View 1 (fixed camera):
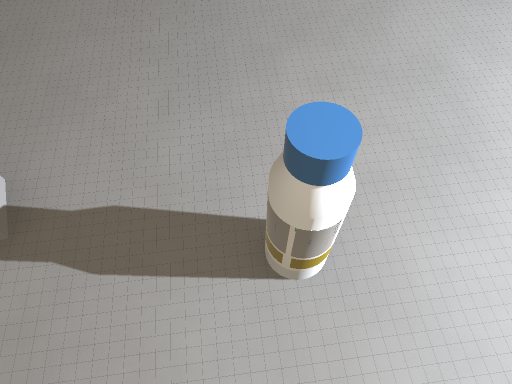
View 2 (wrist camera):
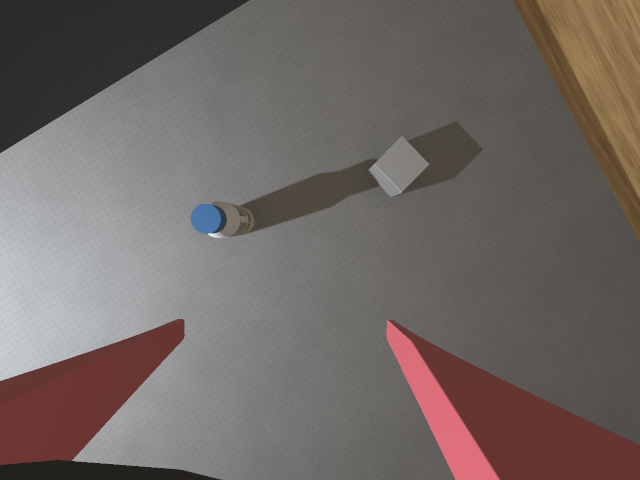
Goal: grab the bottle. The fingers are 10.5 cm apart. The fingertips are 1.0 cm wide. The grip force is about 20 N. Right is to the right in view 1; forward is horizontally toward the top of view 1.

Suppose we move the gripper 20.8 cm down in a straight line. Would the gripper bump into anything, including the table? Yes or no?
No
